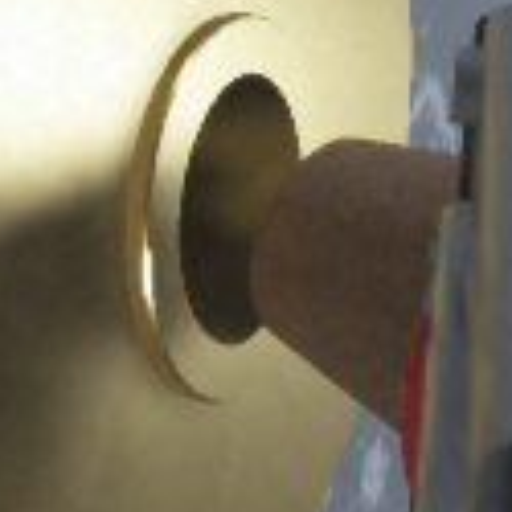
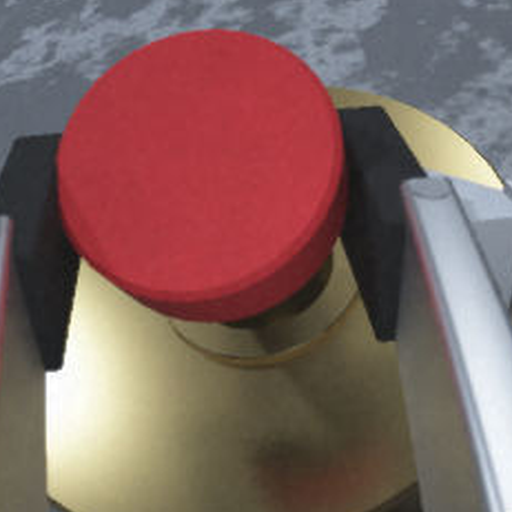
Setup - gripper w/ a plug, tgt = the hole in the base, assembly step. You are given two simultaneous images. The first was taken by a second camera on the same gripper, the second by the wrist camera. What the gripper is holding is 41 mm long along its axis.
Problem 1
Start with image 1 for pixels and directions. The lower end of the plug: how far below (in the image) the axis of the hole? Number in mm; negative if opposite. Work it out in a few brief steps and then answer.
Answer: Leading end at [328, 241], hole at [245, 209]
Gap along the axis ≈ 11.1 mm
Pushed straight in, it lands at [231, 231]
Its miss has a component of 23.2 px toward the bottom of the picture
Scale that way ≈ 9.49 px/mm
Offset = 23.2 / 9.49 = 2.4 mm
Answer: +2.4

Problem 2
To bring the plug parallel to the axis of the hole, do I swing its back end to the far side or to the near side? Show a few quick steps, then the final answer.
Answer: If it were straight, the plug would be seen about 68° from end-on
It's seen about 52° from end-on
Its back end leans 68 - 52 = 16° to the near side, so its leading end points to the far side
Answer: far side

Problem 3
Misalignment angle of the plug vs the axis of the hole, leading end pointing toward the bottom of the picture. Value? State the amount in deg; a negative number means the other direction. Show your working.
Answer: Leading end at [328, 241]
10 mm back along its center line: [403, 274]
If it were straight, that would be at [421, 251]
The difference has a component of 24.2 px toward the bottom of the picture
At about 10.17 px/mm, that's 24.2 / 10.17 = 2.4 mm
Its back end leans asin(2.4 / 10) = 14° that way, so its leading end points toward the top of the picture
Answer: -14

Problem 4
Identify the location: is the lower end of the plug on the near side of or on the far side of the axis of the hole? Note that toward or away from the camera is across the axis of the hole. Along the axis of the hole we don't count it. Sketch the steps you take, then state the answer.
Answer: Image 1: leading end at [328, 241], hole at [245, 209]
Image 2: leading end at [248, 245], hole at [260, 266]
Let g be the gap along the axis, d the offset away from image 1's camera, and s the offset downward in image 1
s ≈ 2.4 mm
In image 1 it looks 8.7 mm out along the axis: 0.9 g + 0.44 d = 8.7
In image 2 it looks -0.6 mm across the axis (right is positive): 0.77 d + 0.64 s = -0.6
Solving: g = 11.0 mm, d = -2.8 mm
Answer: near side
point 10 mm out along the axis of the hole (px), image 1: [331, 218]
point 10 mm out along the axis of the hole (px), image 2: [247, 234]
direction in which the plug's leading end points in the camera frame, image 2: [0.22, 0.40, 0.89]
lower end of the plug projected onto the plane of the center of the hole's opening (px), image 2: [262, 281]

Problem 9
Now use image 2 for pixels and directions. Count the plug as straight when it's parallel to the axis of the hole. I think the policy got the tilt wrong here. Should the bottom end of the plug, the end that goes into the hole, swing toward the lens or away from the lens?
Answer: toward

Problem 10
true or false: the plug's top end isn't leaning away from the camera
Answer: true
